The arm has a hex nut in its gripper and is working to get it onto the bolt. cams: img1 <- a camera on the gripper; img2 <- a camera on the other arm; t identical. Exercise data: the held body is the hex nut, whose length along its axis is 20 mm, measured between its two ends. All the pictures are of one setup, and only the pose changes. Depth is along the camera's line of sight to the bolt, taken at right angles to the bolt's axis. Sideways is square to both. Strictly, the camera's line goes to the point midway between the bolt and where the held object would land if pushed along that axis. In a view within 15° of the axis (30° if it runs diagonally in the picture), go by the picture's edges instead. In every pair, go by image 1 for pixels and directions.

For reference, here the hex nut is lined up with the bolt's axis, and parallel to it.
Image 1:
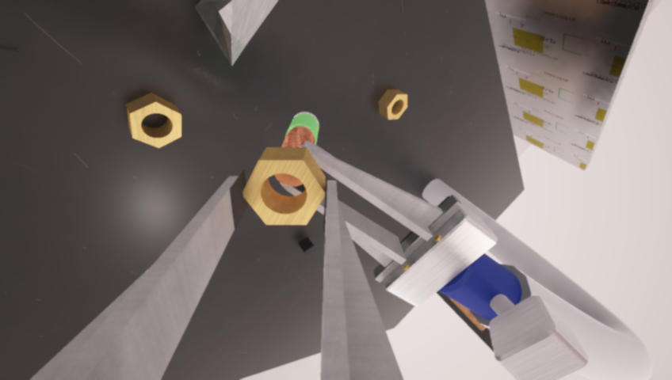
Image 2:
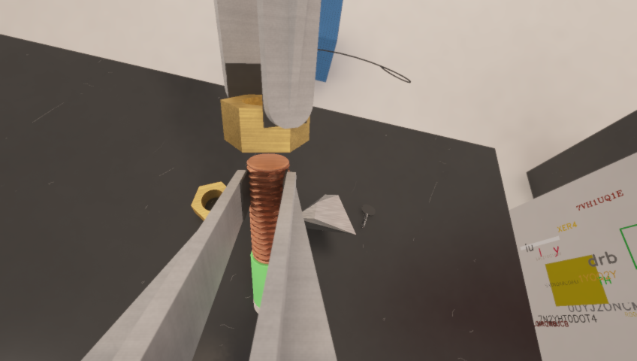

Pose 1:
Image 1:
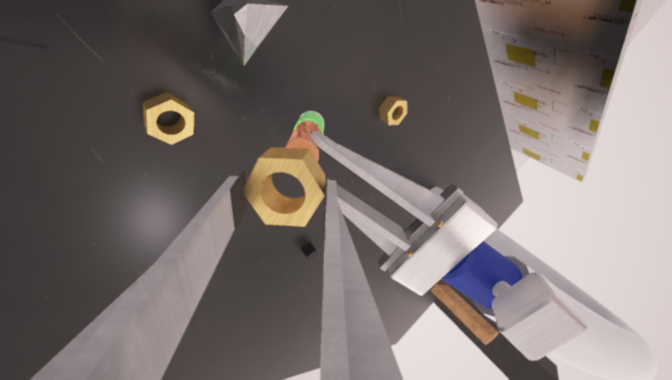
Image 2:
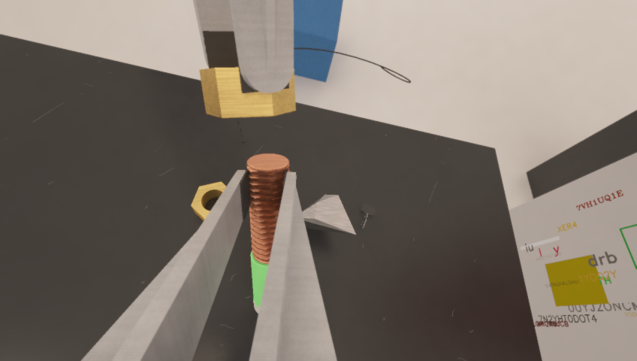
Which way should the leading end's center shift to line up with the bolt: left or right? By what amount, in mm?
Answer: 1.1 mm right
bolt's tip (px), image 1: (301, 155)
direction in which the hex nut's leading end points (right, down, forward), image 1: [0.10, -0.40, 0.91]
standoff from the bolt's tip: 26.2 mm

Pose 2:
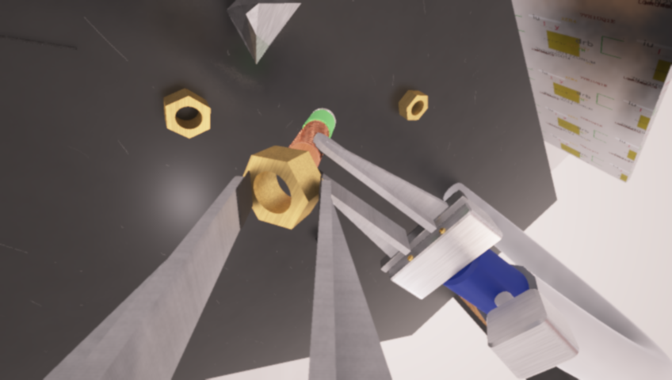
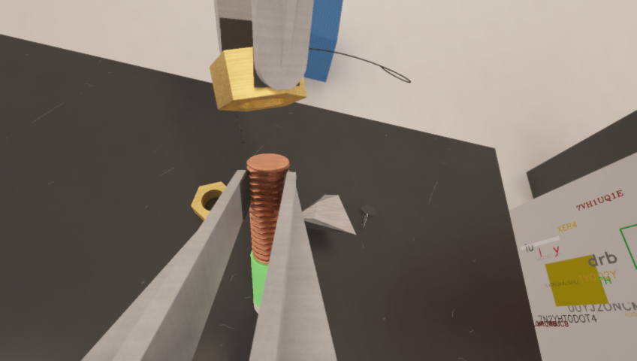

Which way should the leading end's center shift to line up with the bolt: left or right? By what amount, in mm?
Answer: 1.0 mm left
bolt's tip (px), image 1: (302, 158)
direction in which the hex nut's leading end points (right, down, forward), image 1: [0.43, -0.38, 0.82]
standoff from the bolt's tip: 30.8 mm

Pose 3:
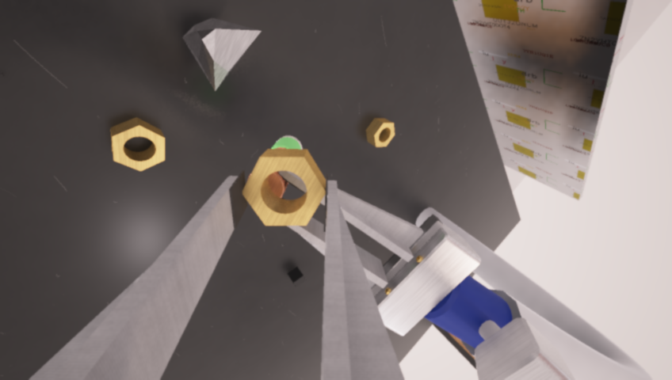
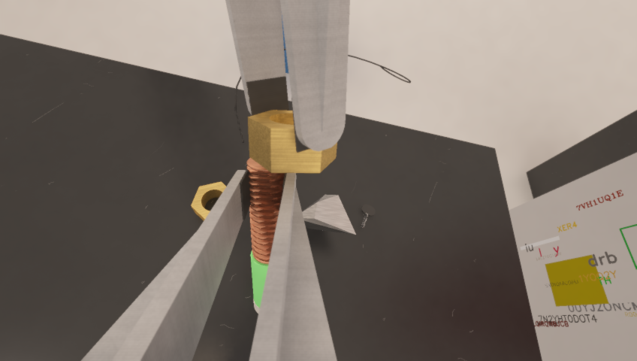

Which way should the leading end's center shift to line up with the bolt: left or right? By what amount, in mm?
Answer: 10.8 mm left

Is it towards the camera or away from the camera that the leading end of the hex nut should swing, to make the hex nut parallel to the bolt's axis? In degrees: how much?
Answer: 0.8 degrees towards
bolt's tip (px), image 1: (265, 187)
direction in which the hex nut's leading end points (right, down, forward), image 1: [-0.02, -0.34, 0.94]
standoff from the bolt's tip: 5.4 mm

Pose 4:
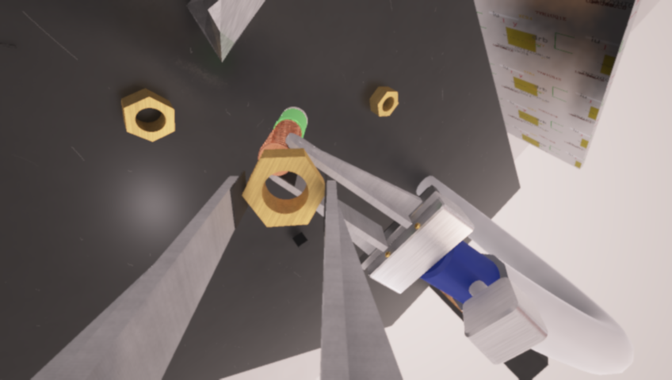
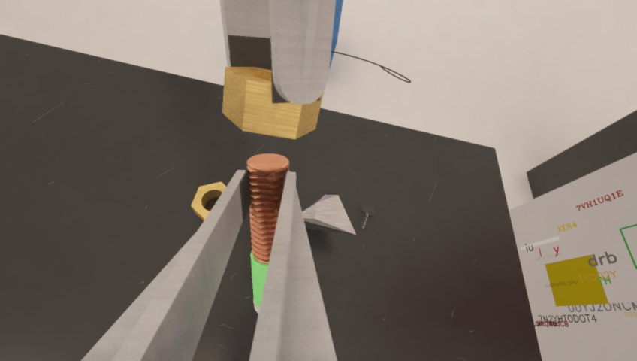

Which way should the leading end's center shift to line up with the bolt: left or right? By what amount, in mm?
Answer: 10.7 mm left

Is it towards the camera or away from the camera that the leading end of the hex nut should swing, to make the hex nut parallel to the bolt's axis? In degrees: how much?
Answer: 8.8 degrees towards
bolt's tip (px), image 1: (275, 160)
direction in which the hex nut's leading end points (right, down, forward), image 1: [-0.14, -0.35, 0.93]
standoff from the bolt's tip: 24.1 mm
